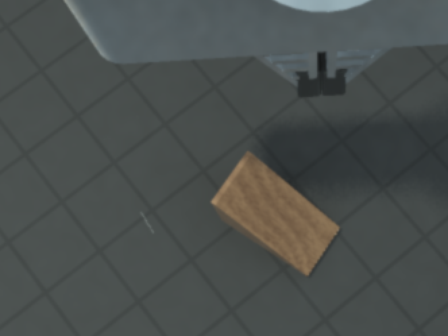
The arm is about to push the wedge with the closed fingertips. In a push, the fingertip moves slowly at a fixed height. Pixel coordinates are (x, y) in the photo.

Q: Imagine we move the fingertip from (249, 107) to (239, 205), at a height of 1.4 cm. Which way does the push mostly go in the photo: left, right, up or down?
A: down

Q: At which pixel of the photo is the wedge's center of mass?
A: (266, 210)

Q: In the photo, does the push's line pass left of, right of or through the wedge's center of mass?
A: Left of it

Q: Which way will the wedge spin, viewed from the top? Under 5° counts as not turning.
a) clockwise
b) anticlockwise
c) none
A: b
